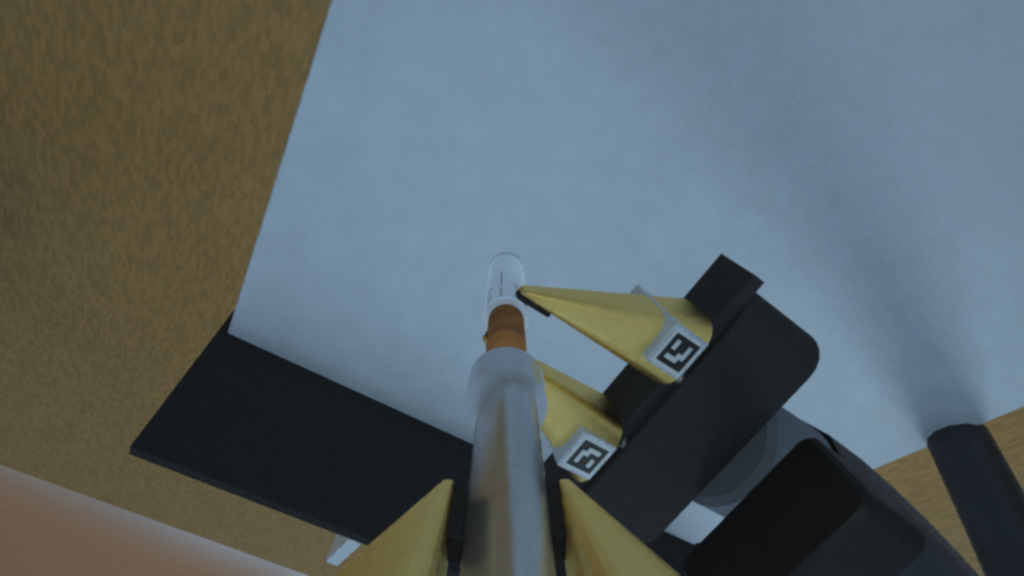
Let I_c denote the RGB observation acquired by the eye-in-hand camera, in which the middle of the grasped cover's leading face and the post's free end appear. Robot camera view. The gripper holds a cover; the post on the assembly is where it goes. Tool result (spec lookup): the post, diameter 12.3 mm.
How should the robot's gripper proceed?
It's lined up and straight, so push it straight on.
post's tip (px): (506, 351)
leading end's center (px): (506, 381)
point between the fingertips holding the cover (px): (506, 492)
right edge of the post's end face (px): (519, 351)
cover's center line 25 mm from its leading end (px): (506, 431)
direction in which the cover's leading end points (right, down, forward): [-0.01, -0.28, 0.96]
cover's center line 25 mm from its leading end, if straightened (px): (506, 431)
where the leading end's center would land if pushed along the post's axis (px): (506, 351)
